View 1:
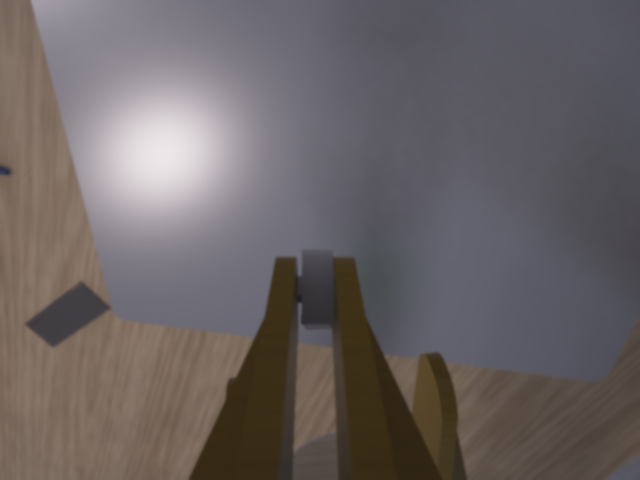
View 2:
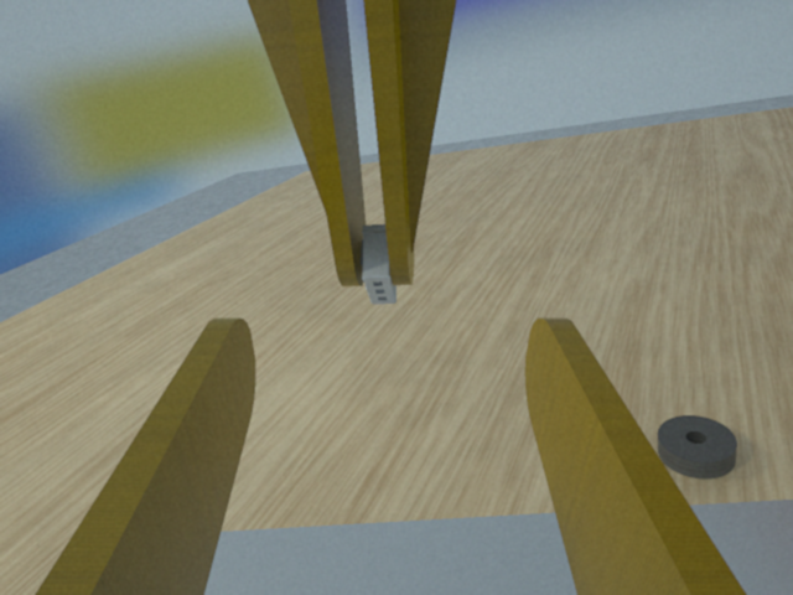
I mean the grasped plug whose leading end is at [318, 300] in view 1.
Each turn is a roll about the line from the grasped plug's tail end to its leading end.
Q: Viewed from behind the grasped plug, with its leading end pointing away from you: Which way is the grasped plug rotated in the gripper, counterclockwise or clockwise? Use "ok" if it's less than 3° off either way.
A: ok
